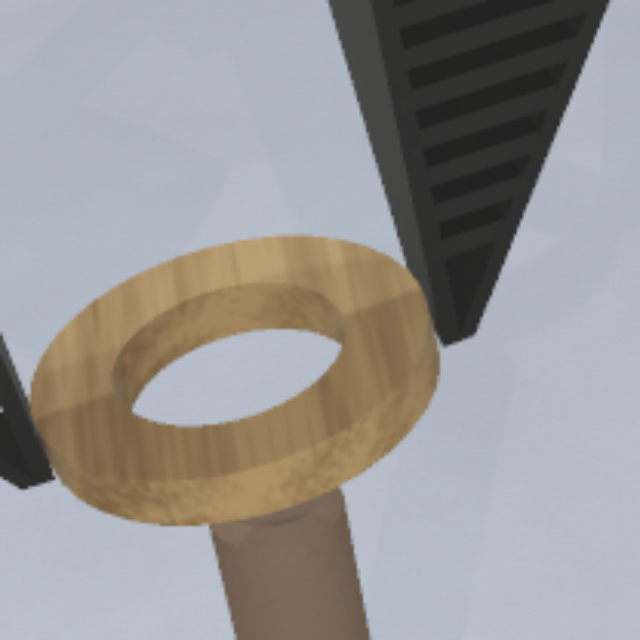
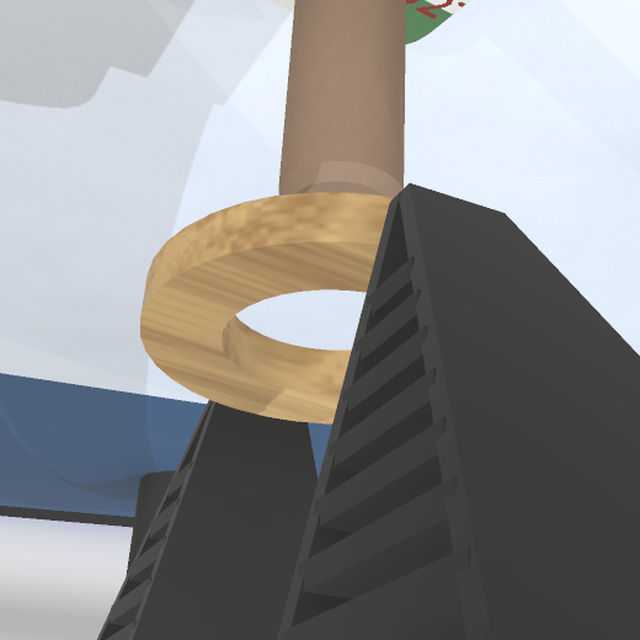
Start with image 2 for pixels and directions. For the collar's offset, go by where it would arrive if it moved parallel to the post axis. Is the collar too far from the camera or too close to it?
Too close to the camera, by 1 mm.
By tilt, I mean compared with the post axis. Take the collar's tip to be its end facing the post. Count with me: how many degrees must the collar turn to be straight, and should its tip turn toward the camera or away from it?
6 degrees, toward the camera.
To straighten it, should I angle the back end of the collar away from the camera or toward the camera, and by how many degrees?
Away from the camera, 6 degrees
